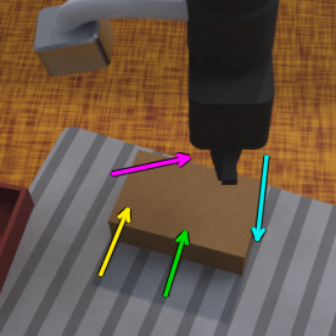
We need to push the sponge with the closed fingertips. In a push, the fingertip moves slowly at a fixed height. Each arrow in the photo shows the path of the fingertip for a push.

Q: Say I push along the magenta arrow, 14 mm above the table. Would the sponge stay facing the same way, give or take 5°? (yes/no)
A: no
